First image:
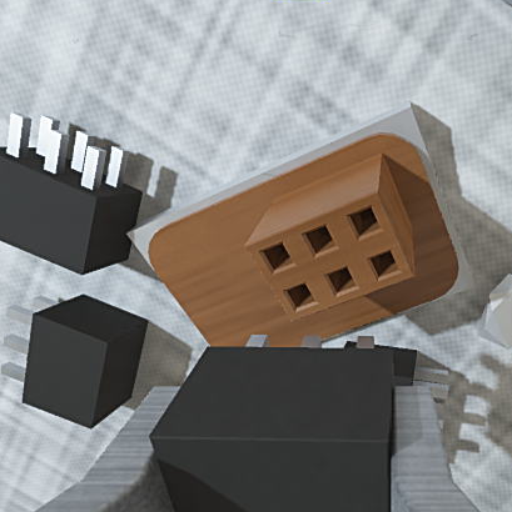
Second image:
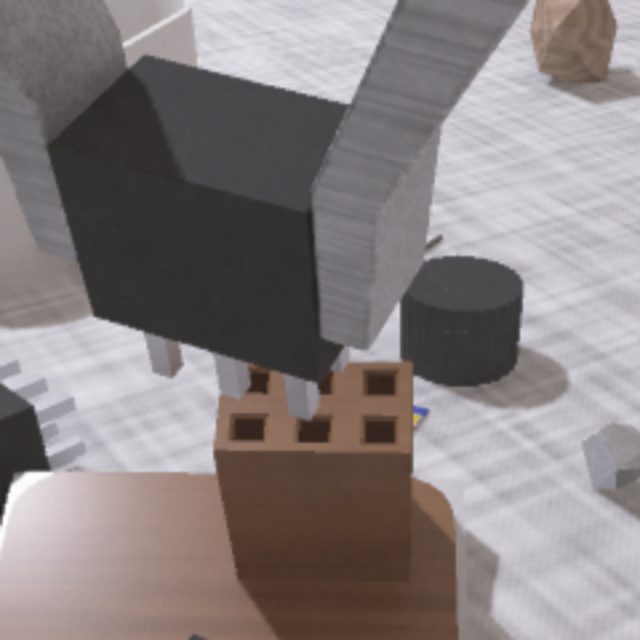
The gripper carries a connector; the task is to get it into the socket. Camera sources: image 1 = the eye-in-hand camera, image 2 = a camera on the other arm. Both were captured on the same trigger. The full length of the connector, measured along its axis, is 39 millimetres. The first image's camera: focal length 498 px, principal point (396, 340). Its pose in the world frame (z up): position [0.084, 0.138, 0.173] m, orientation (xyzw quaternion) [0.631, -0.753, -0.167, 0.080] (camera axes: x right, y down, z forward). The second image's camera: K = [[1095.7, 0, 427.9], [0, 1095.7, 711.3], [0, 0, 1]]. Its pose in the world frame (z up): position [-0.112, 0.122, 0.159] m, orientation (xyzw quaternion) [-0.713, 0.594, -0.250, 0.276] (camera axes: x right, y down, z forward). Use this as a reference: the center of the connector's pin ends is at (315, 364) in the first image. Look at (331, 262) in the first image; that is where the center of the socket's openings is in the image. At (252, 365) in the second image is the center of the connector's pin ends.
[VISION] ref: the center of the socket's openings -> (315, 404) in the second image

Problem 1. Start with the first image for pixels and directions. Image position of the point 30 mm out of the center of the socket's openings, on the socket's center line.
(315, 324)
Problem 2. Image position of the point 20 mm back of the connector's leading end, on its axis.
(299, 420)
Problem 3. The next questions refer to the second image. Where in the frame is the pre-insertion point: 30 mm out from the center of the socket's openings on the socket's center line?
(305, 266)
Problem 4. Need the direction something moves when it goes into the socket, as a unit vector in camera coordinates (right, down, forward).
[-0.03, 0.50, 0.87]
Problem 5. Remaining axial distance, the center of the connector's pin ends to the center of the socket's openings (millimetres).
21.7 mm
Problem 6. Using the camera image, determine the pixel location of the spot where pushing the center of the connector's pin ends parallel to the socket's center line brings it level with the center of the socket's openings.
(265, 459)
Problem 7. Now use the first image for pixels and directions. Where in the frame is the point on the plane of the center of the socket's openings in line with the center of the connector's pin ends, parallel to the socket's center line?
(326, 316)
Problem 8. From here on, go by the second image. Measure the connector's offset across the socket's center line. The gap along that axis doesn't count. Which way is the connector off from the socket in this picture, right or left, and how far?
Left, 10.1 mm
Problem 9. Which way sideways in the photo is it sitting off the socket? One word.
left
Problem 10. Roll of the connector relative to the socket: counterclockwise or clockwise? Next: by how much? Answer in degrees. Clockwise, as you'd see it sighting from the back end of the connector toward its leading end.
22° clockwise
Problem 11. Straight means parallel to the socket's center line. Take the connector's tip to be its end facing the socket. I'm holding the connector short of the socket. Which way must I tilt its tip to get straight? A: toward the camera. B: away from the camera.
B
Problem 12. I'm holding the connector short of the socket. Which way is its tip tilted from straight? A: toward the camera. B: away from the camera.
A
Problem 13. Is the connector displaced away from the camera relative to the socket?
No
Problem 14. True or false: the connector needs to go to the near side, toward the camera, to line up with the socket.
False
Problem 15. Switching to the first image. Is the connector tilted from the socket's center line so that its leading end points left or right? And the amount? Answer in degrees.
2° right
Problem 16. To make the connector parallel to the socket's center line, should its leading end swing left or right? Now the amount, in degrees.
2° left
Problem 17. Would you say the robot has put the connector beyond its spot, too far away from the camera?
Yes
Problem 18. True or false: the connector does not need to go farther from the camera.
True
